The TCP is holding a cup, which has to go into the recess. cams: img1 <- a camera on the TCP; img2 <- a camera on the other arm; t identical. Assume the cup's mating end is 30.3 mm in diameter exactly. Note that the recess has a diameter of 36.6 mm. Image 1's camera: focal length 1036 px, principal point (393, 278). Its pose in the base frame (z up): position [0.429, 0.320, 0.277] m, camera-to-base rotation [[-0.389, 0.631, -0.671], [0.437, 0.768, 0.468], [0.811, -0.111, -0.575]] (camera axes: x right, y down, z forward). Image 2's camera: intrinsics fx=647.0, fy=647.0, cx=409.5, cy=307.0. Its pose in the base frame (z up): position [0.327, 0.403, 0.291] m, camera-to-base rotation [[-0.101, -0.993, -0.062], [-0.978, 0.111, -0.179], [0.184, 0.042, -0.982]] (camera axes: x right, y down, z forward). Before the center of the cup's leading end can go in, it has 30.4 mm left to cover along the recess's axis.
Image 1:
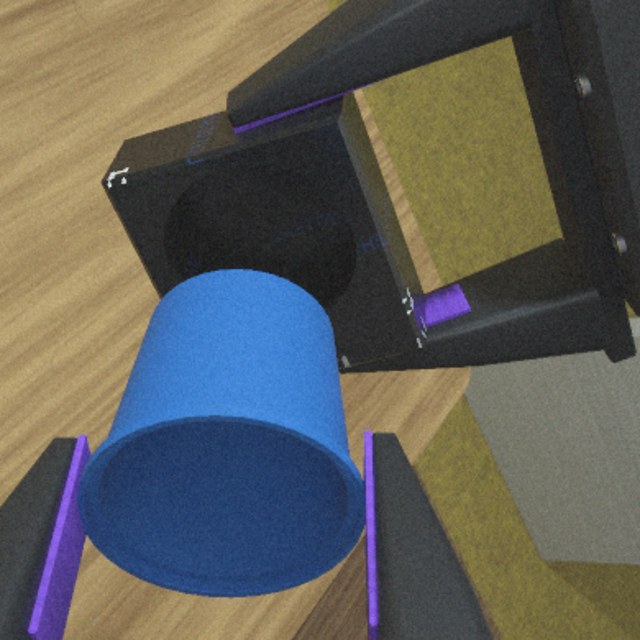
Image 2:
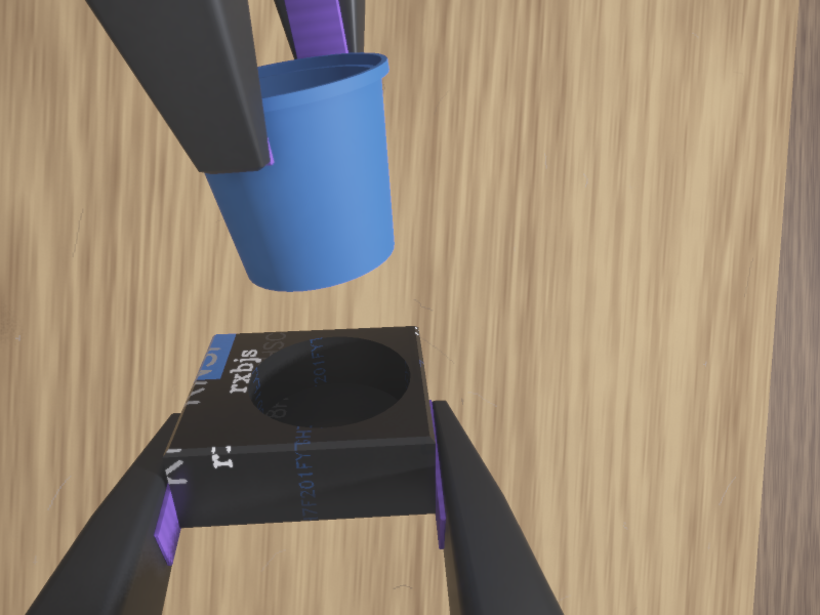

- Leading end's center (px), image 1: (241, 341)
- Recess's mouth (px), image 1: (260, 251)
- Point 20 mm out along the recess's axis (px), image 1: (245, 310)
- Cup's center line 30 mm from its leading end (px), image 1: (226, 484)
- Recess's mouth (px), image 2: (330, 377)
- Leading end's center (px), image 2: (321, 255)
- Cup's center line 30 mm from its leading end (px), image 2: (285, 107)
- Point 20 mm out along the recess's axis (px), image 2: (323, 298)
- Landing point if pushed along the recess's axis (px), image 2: (331, 379)
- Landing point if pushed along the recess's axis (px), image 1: (264, 248)
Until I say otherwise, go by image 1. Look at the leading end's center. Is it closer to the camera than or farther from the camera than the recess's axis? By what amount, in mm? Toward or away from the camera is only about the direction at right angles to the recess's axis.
Closer, 1.0 mm
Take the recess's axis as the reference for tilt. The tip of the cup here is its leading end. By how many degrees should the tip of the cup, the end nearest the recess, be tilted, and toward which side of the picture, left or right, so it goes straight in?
5° to the right
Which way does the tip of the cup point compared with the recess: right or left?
Left
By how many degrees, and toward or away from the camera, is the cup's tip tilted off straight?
6 degrees, toward the camera.
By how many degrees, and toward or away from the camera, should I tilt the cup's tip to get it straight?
6 degrees, away from the camera.
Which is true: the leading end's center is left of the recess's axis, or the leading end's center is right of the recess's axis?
Right
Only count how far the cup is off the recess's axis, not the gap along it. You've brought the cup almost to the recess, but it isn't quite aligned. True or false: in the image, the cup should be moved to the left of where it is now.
True
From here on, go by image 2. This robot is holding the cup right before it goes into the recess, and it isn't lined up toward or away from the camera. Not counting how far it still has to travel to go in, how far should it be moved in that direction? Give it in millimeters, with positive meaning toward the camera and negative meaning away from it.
-1.1 mm
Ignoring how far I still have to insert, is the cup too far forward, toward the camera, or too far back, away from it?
It's too far forward.
